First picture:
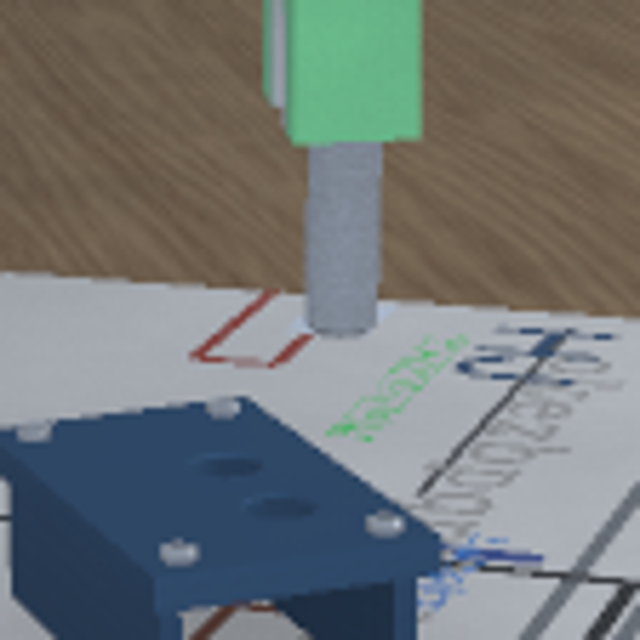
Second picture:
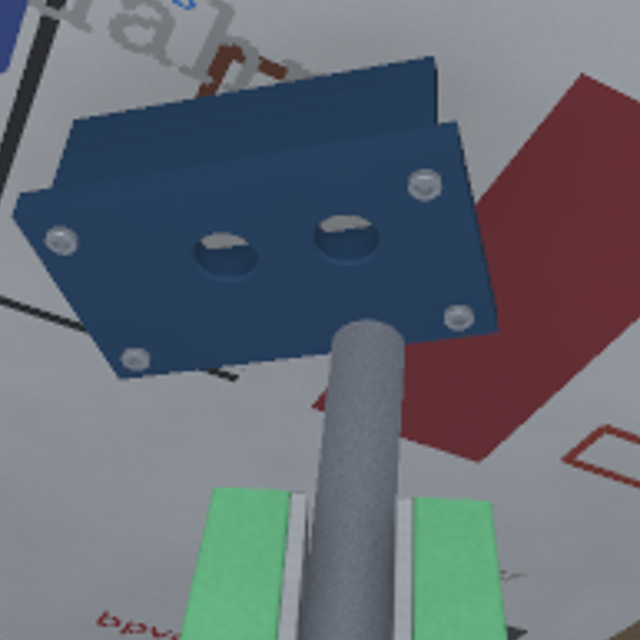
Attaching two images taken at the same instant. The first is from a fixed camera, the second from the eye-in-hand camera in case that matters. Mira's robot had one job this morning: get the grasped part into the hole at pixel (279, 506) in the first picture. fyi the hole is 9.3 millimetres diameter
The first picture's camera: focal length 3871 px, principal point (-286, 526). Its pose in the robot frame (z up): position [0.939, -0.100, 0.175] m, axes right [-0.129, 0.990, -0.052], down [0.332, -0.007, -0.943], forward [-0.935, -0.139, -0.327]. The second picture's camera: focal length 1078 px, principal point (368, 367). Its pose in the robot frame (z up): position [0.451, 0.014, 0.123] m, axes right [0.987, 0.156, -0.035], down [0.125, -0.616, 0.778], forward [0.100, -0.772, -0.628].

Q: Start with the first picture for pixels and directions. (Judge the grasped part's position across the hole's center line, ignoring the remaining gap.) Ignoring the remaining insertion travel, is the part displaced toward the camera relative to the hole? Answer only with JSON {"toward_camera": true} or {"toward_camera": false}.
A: {"toward_camera": true}

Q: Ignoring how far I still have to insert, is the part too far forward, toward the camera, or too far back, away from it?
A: It's too far forward.

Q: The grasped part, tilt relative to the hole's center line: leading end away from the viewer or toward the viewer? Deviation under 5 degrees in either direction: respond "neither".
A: neither

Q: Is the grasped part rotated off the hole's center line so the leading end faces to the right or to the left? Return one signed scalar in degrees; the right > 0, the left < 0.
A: -1

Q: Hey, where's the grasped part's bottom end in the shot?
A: (340, 332)

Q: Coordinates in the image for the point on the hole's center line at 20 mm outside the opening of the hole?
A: (278, 359)

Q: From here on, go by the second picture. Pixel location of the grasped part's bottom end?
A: (369, 337)

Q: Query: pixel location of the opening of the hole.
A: (346, 240)

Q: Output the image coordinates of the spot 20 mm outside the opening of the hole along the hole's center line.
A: (339, 345)

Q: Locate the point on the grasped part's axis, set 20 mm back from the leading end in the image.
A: (358, 466)

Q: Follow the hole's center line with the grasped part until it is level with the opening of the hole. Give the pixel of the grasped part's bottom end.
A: (375, 204)

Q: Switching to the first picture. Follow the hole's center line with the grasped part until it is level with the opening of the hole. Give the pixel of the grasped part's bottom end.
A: (340, 513)

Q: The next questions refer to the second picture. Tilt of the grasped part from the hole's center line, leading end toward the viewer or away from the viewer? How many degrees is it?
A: 1 degree away
